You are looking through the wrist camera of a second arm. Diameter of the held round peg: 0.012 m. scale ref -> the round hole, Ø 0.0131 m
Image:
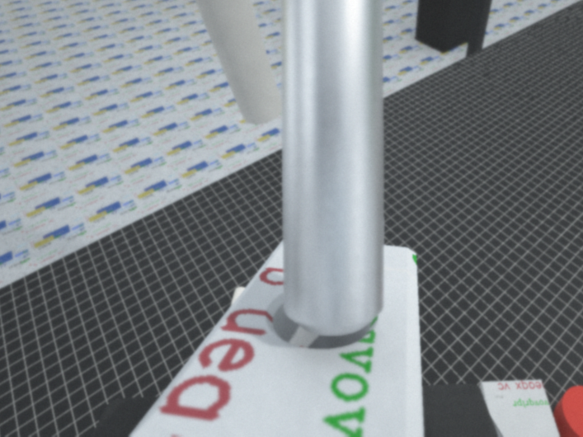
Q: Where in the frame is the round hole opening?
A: [322, 312]
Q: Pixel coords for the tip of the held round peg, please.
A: [334, 318]
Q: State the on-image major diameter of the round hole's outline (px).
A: 98 px
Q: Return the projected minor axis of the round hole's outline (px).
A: 57 px
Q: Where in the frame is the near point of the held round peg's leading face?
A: [333, 335]
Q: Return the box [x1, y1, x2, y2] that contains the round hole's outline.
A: [272, 286, 371, 344]
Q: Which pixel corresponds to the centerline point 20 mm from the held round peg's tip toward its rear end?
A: [333, 152]
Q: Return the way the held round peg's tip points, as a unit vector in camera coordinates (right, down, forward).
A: [0.01, 1.00, 0.02]
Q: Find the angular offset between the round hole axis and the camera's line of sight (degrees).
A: 57.7 degrees
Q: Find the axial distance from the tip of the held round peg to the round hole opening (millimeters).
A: 2.7 mm
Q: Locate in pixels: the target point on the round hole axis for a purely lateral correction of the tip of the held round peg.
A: [323, 293]
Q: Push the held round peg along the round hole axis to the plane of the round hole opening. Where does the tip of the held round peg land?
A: [333, 338]
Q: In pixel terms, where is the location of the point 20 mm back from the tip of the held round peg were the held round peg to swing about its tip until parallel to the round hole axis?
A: [344, 155]
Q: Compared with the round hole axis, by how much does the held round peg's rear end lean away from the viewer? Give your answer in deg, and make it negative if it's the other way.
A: 8.2
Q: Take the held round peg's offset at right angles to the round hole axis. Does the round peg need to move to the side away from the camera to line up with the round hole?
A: Yes
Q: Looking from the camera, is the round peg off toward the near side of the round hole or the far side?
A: Near side
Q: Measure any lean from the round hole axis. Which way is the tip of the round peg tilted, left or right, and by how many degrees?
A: Right, 3.6 degrees
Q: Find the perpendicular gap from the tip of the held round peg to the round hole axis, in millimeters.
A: 5.6 mm
